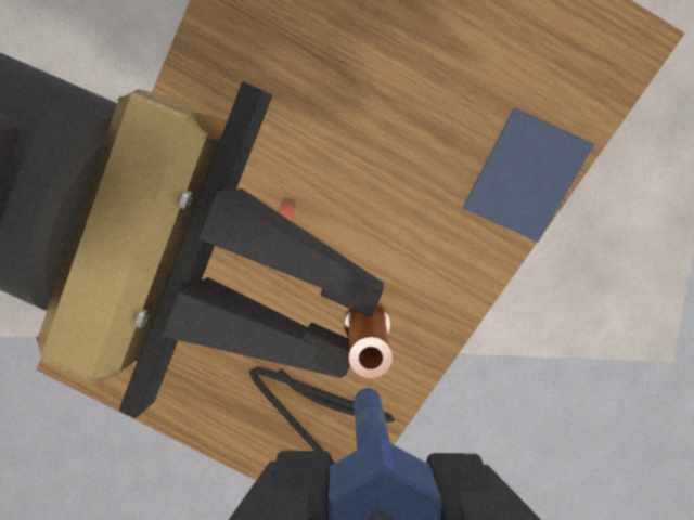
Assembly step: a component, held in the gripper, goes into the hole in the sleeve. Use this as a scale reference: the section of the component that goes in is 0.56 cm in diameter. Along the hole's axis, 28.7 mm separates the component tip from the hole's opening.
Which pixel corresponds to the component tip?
(367, 401)

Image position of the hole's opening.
(370, 357)

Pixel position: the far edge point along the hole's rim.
(371, 369)

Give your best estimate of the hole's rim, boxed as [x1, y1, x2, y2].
[358, 346, 383, 369]

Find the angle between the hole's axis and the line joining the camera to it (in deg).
21°

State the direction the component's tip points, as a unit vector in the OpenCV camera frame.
[0.00, -0.04, 1.00]

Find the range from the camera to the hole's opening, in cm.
16.3 cm

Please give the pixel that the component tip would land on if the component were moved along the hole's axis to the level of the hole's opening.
(363, 352)

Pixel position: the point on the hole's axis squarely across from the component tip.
(375, 407)

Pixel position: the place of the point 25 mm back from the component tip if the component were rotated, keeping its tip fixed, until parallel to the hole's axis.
(372, 464)

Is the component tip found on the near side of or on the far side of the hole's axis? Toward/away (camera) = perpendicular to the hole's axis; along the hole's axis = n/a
Near side

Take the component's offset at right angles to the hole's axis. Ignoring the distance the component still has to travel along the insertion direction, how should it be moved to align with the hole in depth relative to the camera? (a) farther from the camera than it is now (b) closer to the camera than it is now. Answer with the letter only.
a

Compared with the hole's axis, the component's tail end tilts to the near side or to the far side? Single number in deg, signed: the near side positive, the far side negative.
10

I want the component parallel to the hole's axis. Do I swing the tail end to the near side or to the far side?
Far side
